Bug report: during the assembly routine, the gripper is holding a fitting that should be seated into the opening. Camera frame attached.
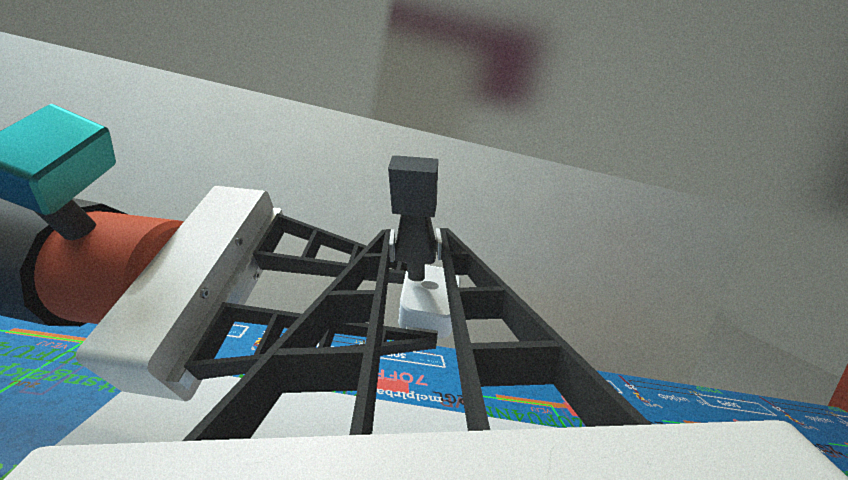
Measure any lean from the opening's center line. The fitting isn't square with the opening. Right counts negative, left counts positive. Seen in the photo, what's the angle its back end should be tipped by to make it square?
-5.4°
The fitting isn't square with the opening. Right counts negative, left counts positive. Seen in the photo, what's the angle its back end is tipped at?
5.4°
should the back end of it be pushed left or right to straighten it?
right
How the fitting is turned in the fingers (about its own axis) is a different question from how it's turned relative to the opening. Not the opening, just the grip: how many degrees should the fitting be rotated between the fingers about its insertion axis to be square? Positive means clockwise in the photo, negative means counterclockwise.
-9.4°
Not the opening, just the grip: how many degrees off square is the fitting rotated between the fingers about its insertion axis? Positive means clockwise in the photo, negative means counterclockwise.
9.4°
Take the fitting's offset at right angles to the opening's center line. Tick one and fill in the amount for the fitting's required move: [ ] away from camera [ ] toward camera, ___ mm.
Toward camera, 1.0 mm
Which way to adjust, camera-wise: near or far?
Near.
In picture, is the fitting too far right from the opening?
No
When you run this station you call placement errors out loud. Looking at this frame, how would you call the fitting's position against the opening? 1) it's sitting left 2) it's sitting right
1
